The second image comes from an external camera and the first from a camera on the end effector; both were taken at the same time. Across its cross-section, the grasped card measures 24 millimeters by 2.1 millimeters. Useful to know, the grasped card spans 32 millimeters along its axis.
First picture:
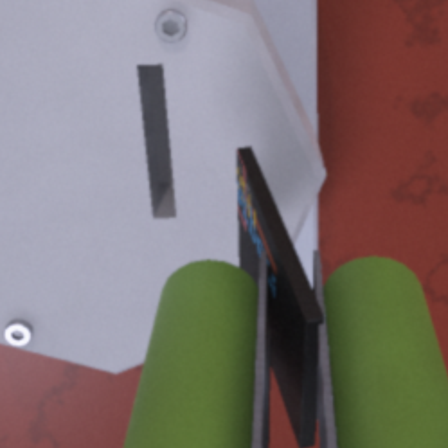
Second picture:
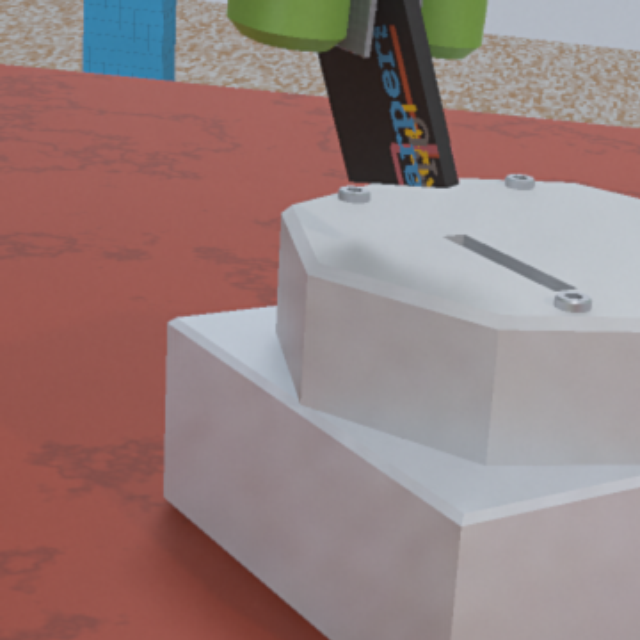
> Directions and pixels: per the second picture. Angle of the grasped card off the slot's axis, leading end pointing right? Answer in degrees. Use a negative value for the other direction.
17
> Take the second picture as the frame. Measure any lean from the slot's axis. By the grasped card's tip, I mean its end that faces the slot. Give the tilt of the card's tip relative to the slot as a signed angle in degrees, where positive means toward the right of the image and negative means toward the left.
+17°
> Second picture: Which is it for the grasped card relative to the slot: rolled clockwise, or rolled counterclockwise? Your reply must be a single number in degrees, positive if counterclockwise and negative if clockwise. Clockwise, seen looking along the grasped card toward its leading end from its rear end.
0
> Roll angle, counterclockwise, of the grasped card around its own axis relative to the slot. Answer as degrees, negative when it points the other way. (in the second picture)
0
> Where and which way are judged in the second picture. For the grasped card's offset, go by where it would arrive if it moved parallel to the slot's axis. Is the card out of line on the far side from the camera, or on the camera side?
On the camera side, 1.6 mm.
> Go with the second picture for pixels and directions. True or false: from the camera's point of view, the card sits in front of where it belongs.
True
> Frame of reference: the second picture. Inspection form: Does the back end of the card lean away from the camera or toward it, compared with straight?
The back end leans 3° away from the camera.
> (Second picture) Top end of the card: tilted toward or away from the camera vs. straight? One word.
away
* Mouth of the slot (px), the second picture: x=507, y=261
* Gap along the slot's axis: 9.5 mm
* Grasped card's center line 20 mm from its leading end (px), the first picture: x=282, y=312
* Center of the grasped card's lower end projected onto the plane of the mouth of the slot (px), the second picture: x=397, y=254
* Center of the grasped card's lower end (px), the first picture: x=244, y=212
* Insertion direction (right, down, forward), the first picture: [-0.04, -0.42, 0.91]
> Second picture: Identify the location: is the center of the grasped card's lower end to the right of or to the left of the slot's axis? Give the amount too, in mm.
14.6 mm left
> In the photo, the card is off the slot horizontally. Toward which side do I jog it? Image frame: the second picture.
The right side
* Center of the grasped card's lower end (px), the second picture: x=402, y=183
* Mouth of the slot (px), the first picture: x=157, y=144
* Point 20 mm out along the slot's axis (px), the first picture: x=145, y=207
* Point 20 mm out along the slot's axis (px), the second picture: x=522, y=112
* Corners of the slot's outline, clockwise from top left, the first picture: x=136, y=65, x=162, y=64, x=176, y=217, x=152, y=218
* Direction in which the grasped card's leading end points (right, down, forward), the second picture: [0.20, 0.92, 0.33]
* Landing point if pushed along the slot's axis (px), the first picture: x=243, y=182
